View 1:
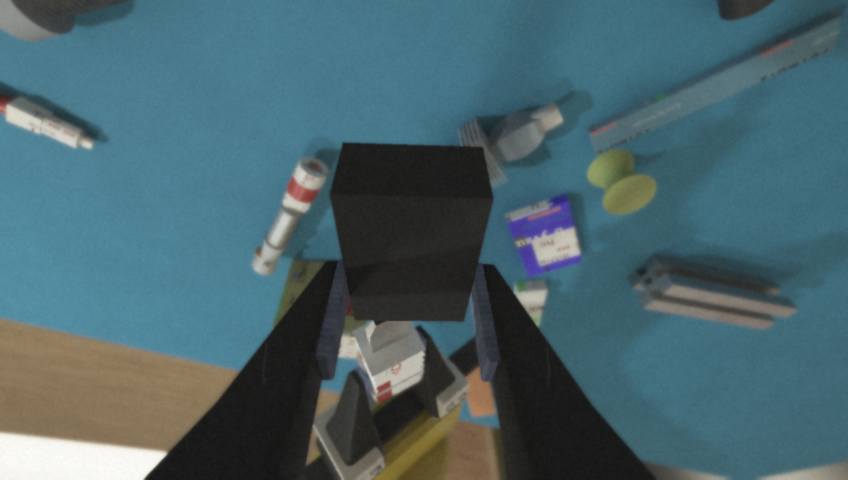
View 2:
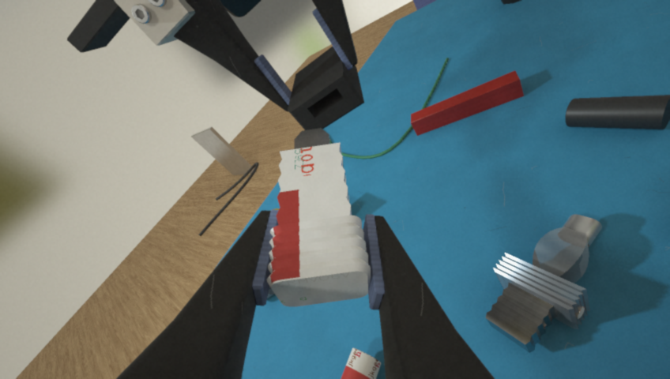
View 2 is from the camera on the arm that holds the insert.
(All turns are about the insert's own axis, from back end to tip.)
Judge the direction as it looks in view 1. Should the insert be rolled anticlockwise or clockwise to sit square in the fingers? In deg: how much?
10° anticlockwise
